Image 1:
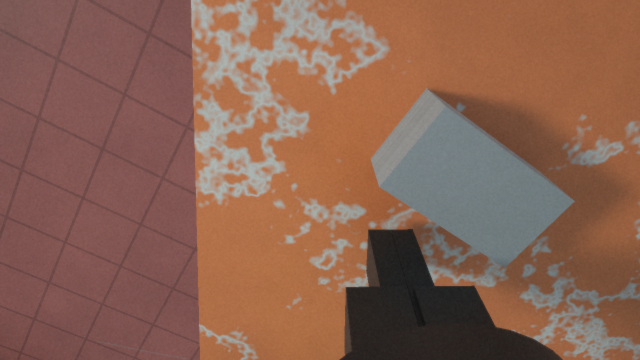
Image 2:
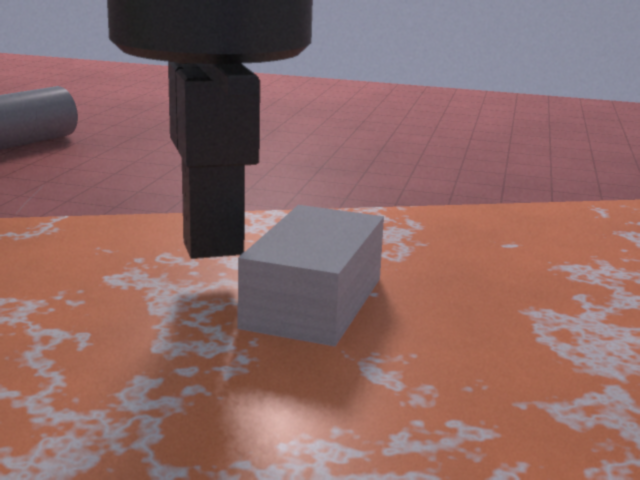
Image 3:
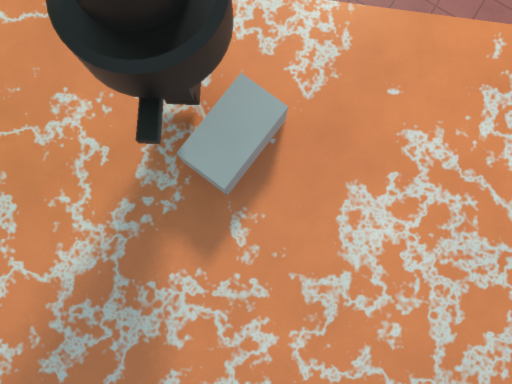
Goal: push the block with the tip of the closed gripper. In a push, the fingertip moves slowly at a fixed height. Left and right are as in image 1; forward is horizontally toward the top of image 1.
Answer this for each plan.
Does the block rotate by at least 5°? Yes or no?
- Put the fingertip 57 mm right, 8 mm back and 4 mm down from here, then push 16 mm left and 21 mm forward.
No
